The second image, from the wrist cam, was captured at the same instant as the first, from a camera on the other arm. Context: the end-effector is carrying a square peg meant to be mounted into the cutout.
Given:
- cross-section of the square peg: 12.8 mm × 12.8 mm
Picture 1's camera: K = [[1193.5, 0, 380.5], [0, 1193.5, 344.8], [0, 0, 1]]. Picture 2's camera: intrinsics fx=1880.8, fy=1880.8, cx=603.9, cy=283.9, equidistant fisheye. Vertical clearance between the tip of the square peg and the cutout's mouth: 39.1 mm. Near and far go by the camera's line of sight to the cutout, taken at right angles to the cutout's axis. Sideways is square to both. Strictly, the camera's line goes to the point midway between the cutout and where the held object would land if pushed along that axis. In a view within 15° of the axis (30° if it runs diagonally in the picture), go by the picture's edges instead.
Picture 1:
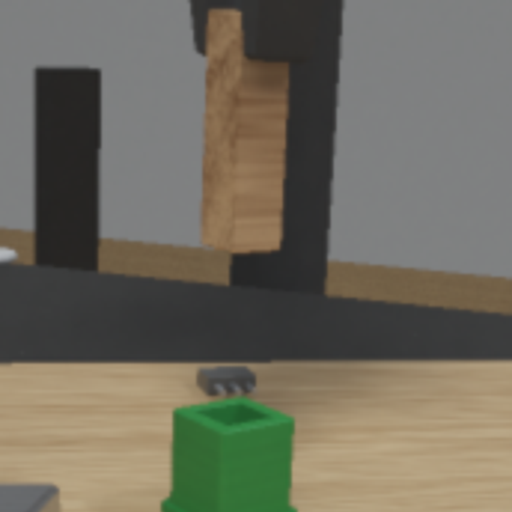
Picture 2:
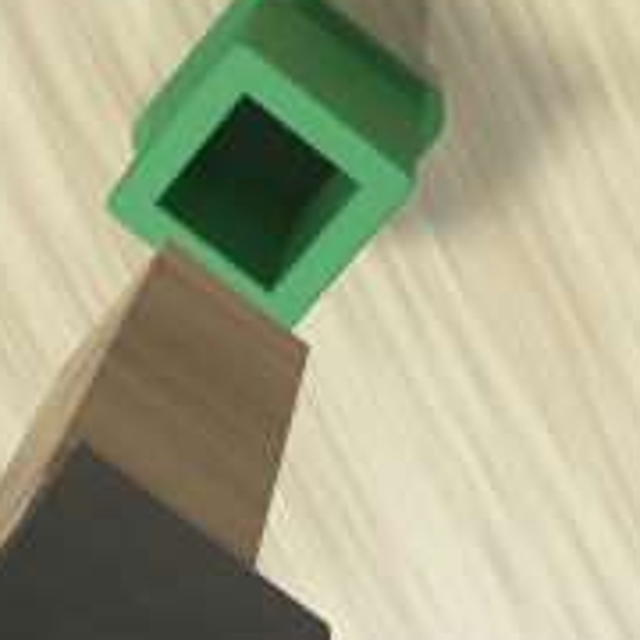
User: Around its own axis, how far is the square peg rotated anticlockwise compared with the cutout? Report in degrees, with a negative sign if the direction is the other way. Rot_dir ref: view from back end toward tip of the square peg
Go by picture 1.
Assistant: 0.0

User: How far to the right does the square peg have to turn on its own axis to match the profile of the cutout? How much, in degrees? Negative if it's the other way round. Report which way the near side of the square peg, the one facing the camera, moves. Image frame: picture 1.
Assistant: 0.0

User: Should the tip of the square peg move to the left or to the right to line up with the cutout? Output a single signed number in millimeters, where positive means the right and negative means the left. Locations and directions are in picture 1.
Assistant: 0.2

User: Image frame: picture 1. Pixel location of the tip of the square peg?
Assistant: x=240, y=247

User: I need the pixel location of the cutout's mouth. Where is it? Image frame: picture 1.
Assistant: x=233, y=413

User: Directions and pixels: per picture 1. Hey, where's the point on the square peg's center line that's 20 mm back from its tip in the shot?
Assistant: x=243, y=158

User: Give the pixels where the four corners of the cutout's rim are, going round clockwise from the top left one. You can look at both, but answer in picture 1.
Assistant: x=193, y=410, x=240, y=402, x=274, y=416, x=227, y=425

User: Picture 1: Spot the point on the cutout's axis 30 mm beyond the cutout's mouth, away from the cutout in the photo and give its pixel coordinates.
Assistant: x=239, y=287

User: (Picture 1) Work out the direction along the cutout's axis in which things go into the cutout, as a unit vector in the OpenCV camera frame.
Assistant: [-0.07, 0.97, 0.23]

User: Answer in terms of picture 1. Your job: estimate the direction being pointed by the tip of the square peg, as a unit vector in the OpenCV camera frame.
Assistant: [-0.07, 0.97, 0.23]

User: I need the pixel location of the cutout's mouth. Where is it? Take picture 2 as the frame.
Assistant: x=257, y=194

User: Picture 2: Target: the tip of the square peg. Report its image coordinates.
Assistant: x=186, y=353

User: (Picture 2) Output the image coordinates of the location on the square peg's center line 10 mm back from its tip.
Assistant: x=163, y=409

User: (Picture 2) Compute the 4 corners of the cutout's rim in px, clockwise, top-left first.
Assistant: x=245, y=93, x=360, y=186, x=270, y=292, x=156, y=203

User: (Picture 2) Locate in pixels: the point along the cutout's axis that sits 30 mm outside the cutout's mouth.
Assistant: x=208, y=311

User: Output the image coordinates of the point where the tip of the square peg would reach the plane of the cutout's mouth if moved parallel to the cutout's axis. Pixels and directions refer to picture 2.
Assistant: x=255, y=192

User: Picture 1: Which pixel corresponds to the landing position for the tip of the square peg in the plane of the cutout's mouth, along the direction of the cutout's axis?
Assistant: x=232, y=413
